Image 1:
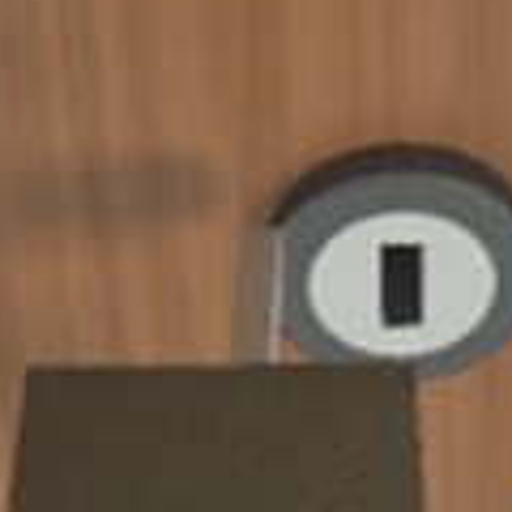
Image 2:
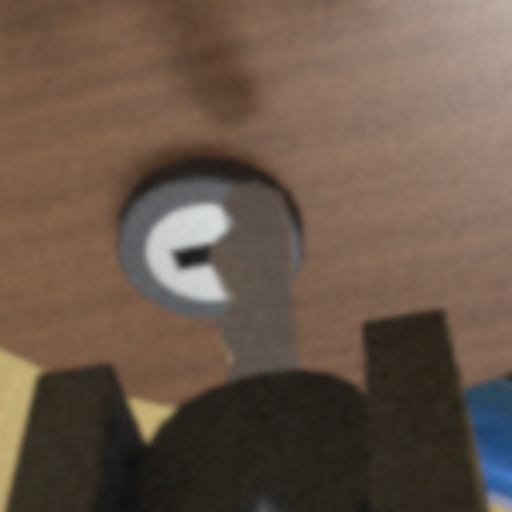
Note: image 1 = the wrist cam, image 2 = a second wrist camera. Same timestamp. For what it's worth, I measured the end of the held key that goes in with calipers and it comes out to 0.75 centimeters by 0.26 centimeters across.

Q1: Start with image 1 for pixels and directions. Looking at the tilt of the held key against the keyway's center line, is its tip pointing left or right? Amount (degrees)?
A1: right, 2°
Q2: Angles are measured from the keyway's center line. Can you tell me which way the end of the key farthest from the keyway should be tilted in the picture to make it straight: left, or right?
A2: Right
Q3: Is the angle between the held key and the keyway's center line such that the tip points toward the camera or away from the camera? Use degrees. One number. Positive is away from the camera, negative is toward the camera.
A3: 4
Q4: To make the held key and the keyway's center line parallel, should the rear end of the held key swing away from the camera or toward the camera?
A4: away
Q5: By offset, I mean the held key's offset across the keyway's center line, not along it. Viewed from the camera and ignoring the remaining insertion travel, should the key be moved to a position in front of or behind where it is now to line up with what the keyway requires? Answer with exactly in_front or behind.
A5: behind
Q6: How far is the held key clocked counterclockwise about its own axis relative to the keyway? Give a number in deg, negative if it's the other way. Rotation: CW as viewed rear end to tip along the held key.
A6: -2
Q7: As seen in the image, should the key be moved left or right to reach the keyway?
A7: Right
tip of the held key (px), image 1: (263, 247)
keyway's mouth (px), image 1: (402, 285)
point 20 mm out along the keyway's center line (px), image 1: (414, 480)
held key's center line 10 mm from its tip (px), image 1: (255, 334)
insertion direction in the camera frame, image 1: [-0.01, -0.59, 0.81]
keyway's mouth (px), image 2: (209, 253)
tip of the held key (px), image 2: (247, 194)
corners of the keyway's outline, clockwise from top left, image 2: (169, 249), (241, 235), (249, 257), (178, 271)
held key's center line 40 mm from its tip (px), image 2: (265, 480)
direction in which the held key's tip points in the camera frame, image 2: [-0.07, -0.54, 0.84]
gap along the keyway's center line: 3.8 mm
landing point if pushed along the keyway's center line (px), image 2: (247, 171)
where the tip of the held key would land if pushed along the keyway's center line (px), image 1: (263, 213)
